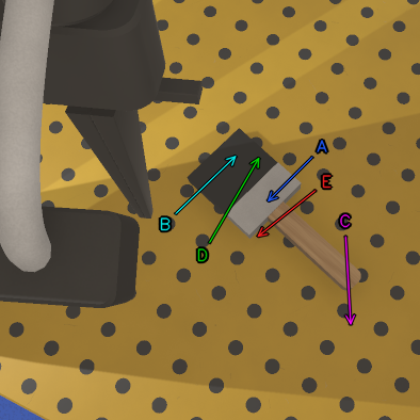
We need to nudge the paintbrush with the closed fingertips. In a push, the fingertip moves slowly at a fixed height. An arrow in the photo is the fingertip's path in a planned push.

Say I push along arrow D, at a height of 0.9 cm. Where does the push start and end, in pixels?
From [209, 242] to [258, 158]

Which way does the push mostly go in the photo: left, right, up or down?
up

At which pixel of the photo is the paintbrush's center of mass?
[267, 203]

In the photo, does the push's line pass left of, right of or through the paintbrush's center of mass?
Left of it

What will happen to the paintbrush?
It slides, and turns clockwise by about 35° (seen from above).
